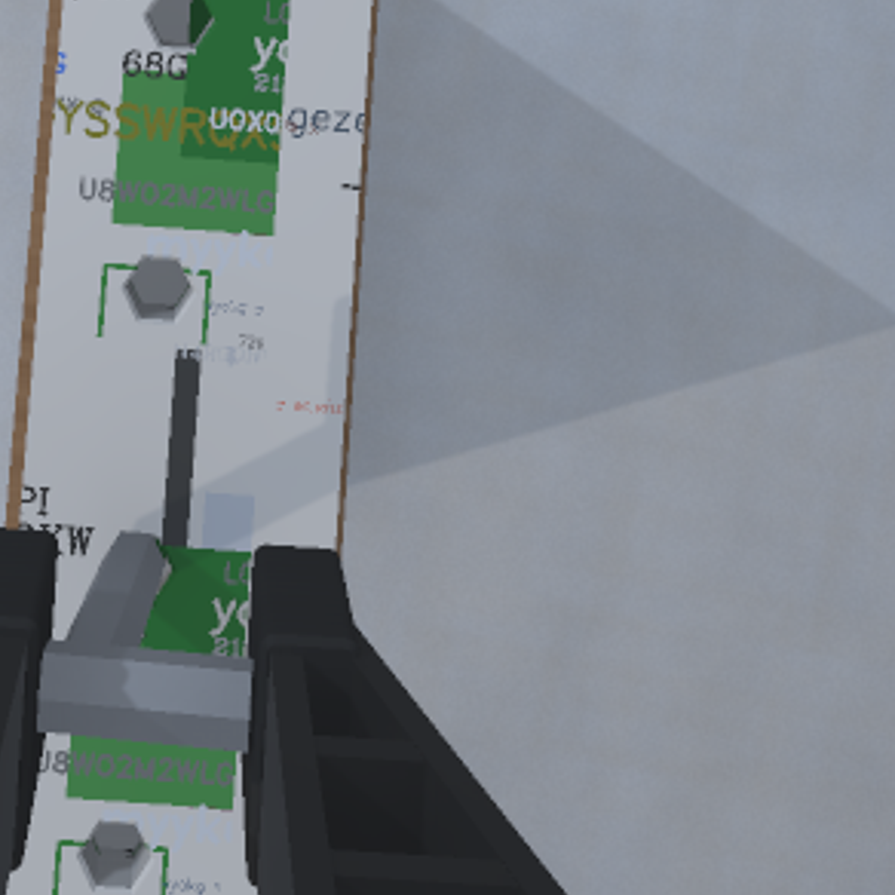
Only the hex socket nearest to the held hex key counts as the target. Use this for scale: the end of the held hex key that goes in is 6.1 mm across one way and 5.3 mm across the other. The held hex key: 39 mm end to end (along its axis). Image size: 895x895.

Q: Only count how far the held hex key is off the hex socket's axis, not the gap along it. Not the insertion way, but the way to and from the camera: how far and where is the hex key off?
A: 1.5 mm too close to the camera
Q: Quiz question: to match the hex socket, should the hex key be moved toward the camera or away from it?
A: Away from it
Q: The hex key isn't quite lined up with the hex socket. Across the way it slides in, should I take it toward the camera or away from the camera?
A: away
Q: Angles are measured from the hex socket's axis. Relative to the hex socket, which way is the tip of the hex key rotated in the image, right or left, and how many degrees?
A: Right, 5.0 degrees
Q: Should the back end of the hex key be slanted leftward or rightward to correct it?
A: It should be slanted rightward.
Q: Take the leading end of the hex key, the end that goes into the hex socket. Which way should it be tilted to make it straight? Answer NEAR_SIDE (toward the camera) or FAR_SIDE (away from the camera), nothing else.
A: NEAR_SIDE
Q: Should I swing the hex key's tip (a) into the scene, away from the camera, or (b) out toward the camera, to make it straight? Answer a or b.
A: b
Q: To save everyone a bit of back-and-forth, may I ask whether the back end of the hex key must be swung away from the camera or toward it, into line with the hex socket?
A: Away
